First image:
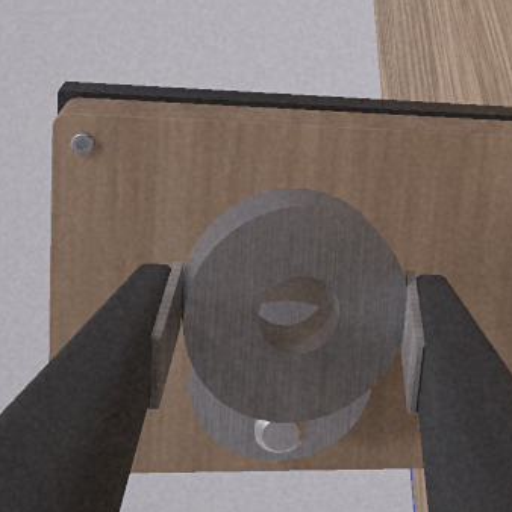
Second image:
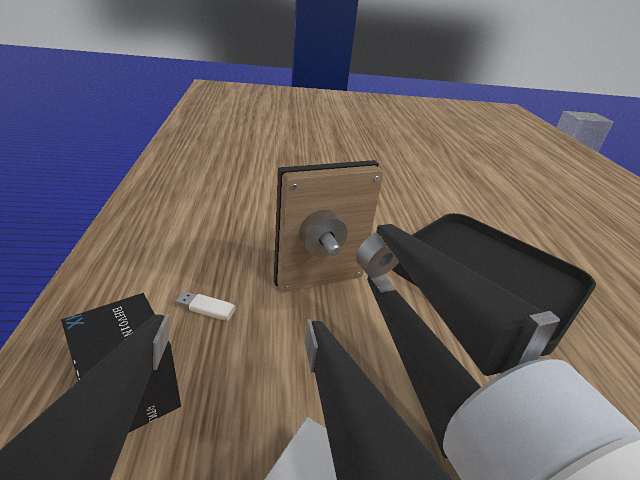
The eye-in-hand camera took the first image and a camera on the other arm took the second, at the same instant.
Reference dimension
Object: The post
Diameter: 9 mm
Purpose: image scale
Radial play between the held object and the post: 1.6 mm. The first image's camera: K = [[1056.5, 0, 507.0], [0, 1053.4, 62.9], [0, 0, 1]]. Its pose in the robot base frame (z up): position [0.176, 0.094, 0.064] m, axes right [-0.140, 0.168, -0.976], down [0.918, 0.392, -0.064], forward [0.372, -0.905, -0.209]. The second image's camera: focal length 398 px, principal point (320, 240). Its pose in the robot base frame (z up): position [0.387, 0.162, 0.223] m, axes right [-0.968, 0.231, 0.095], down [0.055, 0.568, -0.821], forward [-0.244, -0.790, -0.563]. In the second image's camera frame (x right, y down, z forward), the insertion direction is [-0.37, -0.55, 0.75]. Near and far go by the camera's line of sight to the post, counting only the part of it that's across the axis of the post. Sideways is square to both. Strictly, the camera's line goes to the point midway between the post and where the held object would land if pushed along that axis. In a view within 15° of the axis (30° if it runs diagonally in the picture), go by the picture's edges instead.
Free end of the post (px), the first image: (280, 434)
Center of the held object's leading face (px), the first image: (288, 288)
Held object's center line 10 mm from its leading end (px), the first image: (296, 308)
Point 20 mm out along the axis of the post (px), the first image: (278, 510)
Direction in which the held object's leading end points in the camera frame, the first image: [-0.32, -0.10, 0.94]
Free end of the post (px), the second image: (336, 251)
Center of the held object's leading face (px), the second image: (375, 247)
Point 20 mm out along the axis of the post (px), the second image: (348, 268)
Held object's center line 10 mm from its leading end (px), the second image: (383, 256)
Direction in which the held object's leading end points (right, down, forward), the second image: [-0.50, -0.62, 0.60]
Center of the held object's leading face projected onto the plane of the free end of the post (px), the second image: (372, 245)
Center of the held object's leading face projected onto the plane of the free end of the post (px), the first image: (288, 279)
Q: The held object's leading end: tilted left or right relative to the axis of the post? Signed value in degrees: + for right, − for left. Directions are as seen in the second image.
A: -3
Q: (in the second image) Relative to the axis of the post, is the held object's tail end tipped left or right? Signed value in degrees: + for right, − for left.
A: 3
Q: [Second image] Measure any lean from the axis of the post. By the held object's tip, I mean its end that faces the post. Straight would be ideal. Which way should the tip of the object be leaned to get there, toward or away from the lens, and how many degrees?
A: Away from the lens, 11°
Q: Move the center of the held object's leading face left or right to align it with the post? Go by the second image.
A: Left
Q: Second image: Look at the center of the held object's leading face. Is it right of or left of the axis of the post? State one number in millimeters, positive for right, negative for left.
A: 24
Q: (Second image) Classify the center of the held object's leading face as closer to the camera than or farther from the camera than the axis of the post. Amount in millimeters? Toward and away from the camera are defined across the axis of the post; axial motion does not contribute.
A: Farther, 17 mm
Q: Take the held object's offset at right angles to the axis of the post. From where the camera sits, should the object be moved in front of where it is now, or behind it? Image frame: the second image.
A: in front
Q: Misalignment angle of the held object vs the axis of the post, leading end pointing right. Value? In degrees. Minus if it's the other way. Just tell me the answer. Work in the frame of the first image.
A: -8
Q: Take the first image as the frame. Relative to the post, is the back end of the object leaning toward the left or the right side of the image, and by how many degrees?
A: Toward the right side, 8 degrees
